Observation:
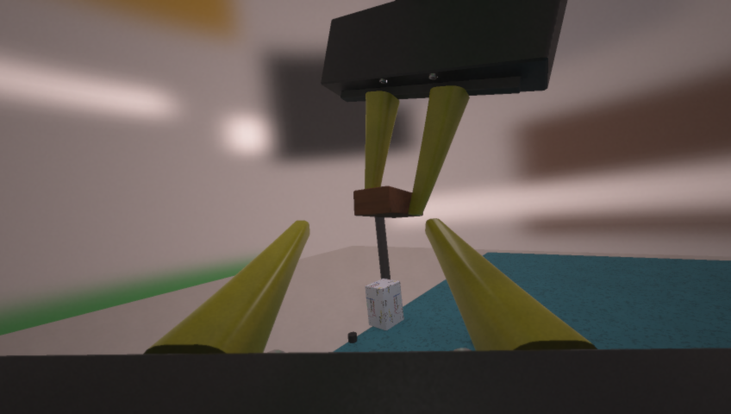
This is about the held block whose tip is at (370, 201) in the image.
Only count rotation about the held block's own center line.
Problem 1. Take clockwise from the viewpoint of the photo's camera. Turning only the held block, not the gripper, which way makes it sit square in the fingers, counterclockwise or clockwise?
clockwise
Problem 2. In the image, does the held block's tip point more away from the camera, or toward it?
toward
